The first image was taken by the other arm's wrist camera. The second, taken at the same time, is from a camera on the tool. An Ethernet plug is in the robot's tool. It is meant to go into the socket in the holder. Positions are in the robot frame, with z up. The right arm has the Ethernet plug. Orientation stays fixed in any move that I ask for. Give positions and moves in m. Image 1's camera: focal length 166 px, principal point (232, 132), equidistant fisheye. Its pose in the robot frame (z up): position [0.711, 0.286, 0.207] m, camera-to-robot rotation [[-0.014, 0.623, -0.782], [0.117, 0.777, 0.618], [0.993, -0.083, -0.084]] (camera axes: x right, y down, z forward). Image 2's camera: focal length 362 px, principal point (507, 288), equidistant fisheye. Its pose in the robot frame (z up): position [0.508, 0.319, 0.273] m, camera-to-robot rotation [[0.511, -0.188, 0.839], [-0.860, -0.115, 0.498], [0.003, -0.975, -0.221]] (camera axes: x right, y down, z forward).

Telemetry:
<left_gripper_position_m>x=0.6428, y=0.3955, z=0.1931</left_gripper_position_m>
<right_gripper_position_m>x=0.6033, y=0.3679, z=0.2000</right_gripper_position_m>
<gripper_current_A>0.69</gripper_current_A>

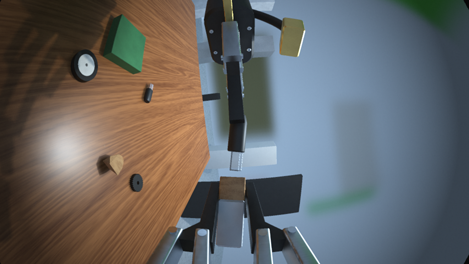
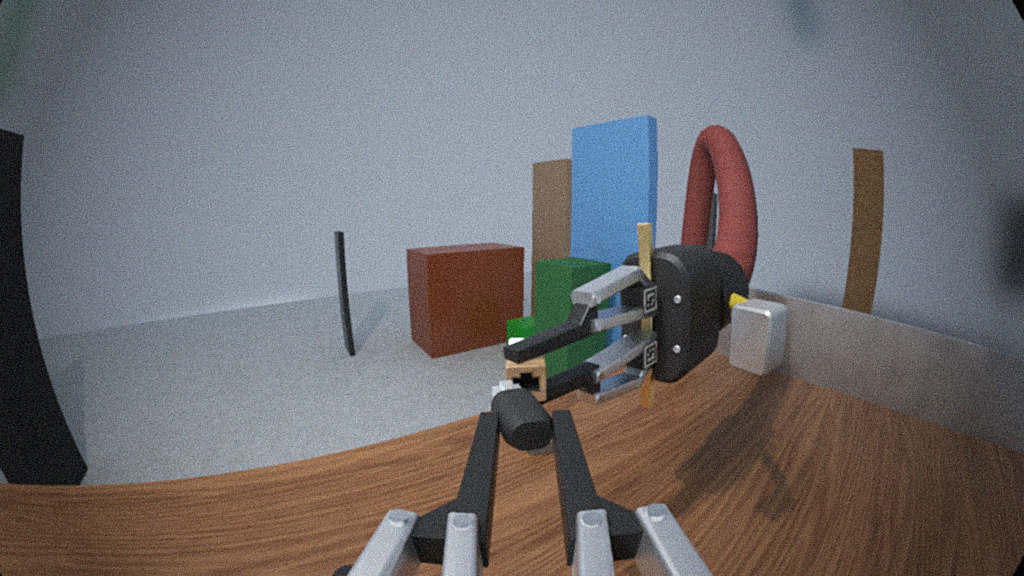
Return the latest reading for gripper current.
0.69 A
